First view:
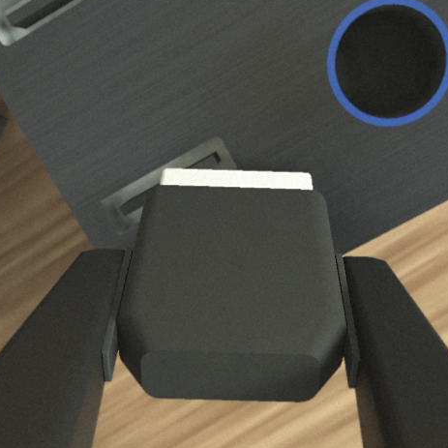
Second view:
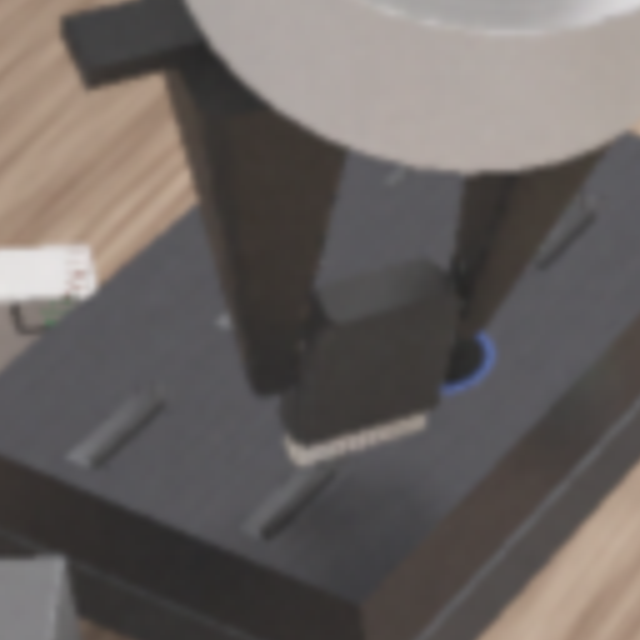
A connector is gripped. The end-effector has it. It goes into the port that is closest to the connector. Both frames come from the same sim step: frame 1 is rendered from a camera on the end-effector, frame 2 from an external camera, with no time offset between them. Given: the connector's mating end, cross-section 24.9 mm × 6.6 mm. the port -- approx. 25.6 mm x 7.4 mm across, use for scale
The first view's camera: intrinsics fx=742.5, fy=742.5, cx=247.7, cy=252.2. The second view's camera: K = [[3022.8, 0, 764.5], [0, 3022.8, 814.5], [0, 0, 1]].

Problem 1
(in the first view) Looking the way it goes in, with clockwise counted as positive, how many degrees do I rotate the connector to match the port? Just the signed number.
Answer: -32
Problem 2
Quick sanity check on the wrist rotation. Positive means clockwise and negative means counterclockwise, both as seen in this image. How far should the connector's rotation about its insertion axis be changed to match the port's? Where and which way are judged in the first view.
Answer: -32°
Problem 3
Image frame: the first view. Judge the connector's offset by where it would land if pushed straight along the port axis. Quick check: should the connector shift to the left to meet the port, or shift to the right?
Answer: It should shift to the left.
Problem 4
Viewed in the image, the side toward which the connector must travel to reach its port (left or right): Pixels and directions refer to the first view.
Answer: Left
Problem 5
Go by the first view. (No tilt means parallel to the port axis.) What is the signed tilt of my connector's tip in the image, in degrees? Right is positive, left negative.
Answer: -2°
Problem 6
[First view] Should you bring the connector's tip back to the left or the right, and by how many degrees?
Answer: The right, 2°
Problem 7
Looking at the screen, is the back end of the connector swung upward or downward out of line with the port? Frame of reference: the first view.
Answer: downward
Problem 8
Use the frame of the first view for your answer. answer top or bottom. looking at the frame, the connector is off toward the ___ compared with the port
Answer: top
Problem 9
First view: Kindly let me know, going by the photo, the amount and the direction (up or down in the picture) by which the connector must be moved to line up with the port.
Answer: Down, 1.1 mm
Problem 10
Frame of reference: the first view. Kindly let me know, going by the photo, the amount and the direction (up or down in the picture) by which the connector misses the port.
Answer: Up, 1.1 mm
